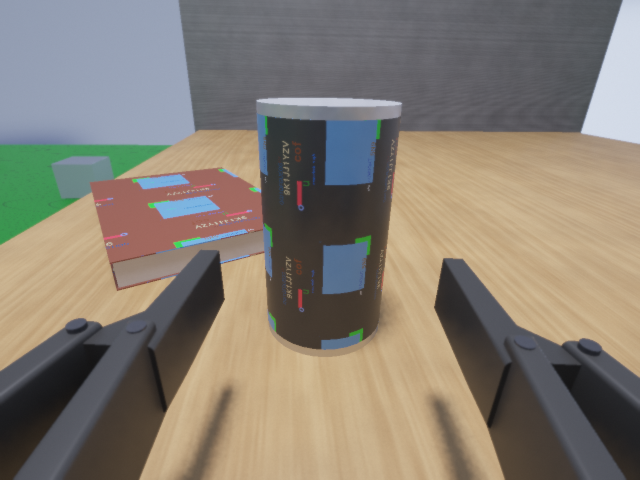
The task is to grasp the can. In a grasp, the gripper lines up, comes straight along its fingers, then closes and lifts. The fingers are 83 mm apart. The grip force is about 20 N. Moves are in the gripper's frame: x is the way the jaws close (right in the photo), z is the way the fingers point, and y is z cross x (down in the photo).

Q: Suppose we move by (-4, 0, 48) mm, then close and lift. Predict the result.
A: It's held firmly, and lifts cleanly.
